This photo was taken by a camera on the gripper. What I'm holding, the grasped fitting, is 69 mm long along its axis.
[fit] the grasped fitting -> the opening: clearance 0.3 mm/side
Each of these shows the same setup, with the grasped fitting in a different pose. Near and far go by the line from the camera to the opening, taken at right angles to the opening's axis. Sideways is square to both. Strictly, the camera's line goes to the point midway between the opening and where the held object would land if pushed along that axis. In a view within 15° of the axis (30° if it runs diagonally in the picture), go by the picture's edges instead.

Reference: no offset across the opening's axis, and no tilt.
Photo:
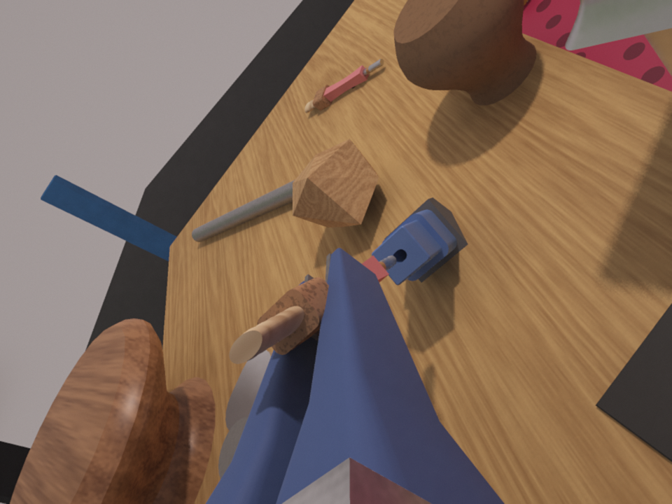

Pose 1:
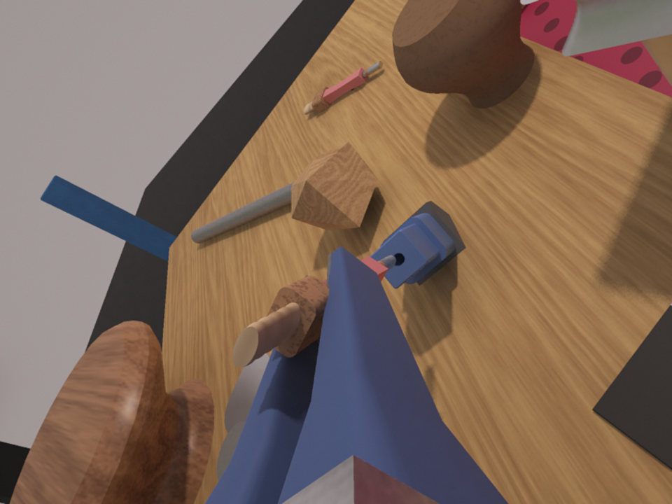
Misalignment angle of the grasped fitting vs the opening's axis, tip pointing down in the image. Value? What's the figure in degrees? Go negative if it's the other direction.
0
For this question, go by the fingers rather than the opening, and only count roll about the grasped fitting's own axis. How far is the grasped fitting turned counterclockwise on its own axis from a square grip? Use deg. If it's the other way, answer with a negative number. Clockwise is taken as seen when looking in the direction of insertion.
18
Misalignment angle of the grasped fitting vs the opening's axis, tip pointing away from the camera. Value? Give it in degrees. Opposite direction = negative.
0
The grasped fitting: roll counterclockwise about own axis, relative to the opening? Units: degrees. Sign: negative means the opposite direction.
18
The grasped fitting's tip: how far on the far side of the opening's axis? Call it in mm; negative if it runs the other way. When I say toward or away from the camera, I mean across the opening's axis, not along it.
-1.1
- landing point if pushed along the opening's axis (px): (399, 256)
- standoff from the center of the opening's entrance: 8.5 mm

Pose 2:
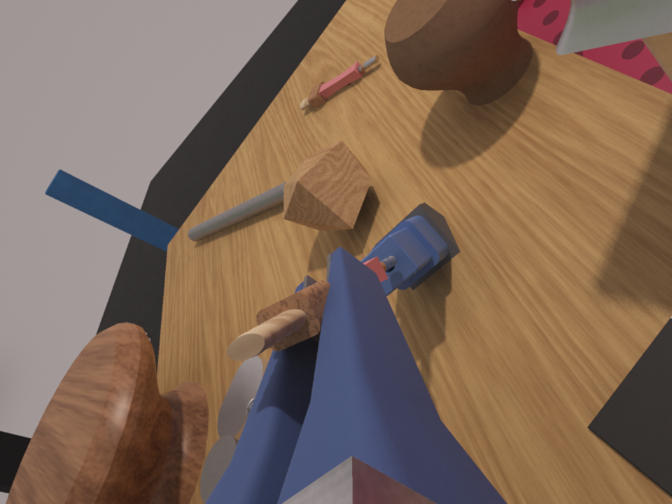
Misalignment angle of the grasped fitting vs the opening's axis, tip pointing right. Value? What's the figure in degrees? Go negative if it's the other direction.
-1
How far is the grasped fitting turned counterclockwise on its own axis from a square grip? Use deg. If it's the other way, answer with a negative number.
-15
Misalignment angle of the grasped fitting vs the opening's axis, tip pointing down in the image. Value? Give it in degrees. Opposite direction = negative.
1
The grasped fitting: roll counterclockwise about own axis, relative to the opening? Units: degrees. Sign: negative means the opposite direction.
-15
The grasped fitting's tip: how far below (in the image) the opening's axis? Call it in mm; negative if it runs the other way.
-1.9
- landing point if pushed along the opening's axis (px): (392, 260)
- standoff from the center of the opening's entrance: 1.9 mm

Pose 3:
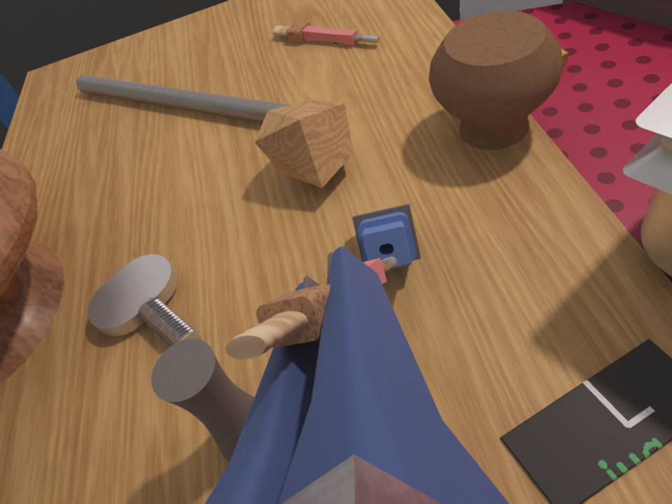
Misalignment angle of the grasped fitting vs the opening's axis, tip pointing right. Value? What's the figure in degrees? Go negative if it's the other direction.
19
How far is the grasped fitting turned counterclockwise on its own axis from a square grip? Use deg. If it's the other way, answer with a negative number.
-26
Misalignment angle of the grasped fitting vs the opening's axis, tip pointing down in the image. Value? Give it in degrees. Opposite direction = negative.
-2
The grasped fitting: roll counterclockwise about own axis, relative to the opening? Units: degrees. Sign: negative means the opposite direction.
4
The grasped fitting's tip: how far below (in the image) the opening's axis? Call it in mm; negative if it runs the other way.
1.0
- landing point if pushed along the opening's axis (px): (389, 252)
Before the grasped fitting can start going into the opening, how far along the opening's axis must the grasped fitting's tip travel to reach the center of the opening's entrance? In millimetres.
Can't tell exactly when looking along the axis: about 13 to 30 mm. A look from the side would settle it.

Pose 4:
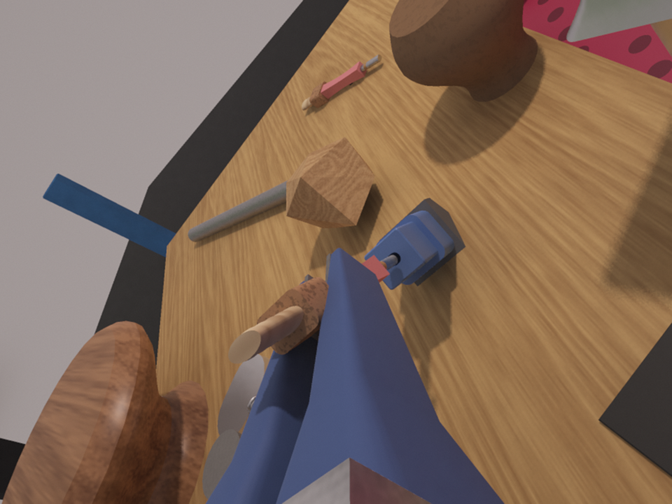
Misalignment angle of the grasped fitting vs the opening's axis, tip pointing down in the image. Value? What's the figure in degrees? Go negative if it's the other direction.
0
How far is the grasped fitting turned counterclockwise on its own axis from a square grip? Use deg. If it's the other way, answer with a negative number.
0
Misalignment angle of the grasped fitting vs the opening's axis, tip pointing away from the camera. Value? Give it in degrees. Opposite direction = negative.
0
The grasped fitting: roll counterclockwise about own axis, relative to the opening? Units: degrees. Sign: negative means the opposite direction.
0
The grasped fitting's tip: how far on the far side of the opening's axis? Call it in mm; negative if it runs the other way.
0.1
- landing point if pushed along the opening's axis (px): (393, 260)
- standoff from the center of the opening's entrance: 1.6 mm

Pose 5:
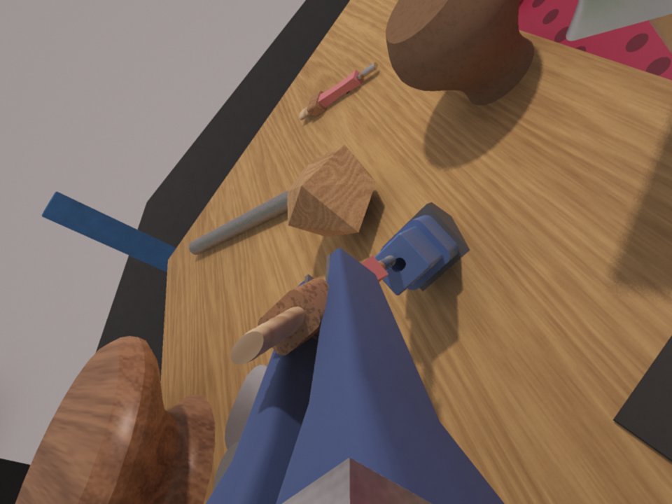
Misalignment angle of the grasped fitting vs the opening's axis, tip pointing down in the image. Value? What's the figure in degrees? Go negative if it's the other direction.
0
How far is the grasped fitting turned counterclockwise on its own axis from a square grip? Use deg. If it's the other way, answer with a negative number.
0
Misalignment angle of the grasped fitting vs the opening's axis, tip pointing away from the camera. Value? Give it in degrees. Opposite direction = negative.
0
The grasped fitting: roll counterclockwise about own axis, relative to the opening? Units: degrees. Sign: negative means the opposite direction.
-2
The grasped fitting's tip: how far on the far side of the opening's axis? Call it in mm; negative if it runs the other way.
1.3
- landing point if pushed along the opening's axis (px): (390, 260)
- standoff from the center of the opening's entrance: 1.1 mm

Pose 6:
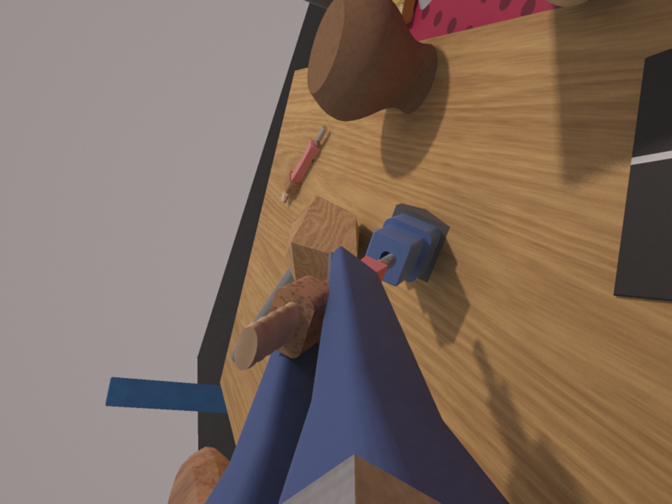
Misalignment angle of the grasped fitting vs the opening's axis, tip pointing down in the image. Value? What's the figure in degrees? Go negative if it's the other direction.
0
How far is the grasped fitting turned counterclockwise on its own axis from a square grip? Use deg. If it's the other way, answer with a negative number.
27
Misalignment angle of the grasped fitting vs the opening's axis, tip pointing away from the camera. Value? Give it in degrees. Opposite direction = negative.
0
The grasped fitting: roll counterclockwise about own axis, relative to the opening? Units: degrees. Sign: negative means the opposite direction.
0
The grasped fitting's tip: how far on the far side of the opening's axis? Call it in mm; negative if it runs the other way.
-4.8
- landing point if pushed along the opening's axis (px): (401, 254)
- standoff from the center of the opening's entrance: 9.5 mm

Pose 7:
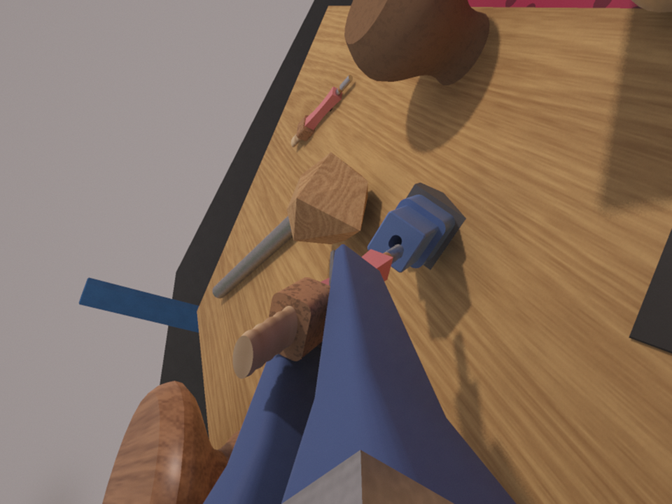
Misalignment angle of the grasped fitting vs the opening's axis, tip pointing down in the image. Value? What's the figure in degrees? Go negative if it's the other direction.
-1
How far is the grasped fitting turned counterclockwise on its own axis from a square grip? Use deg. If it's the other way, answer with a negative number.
31
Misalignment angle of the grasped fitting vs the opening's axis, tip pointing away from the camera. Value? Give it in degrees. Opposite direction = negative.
-3
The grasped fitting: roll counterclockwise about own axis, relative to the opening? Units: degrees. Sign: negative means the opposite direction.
17
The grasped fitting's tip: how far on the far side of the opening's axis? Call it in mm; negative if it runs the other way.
-1.2
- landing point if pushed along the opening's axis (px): (403, 248)
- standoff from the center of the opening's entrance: 4.2 mm
